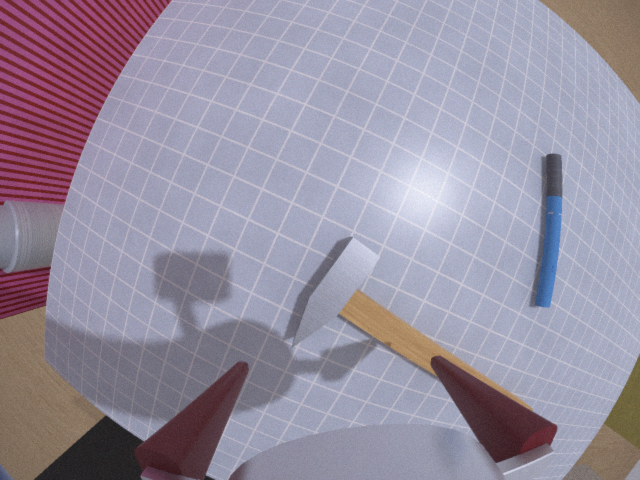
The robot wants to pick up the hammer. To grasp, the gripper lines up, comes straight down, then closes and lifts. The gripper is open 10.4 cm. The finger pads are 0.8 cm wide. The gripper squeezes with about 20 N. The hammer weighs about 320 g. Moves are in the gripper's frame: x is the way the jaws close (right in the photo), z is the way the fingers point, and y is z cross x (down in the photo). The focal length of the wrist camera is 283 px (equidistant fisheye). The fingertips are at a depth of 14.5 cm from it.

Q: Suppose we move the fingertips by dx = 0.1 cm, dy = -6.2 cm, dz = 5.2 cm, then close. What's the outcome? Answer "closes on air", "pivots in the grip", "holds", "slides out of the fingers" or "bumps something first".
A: slides out of the fingers
